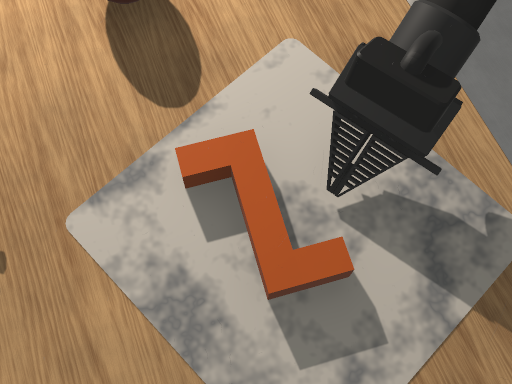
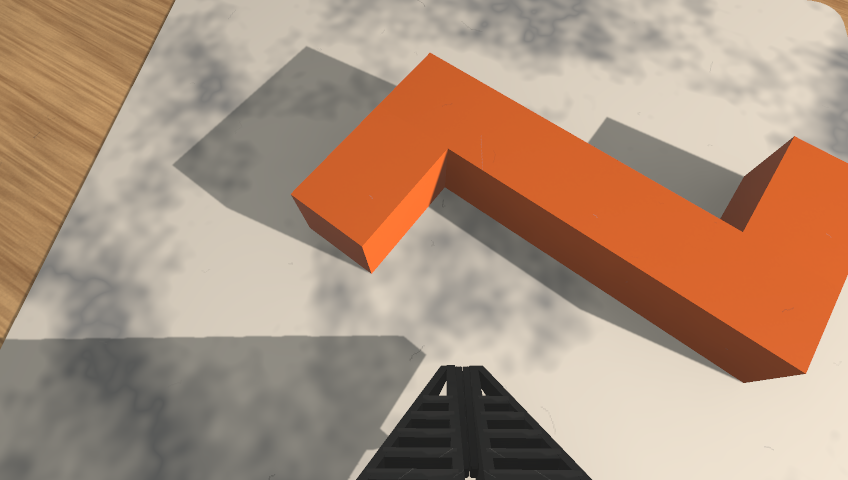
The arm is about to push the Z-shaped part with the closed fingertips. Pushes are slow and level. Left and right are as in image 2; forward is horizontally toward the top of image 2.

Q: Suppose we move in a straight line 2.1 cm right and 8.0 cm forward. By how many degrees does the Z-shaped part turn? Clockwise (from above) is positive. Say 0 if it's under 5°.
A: 20

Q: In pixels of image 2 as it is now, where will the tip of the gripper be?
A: (514, 134)

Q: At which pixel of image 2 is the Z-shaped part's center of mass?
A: (576, 207)
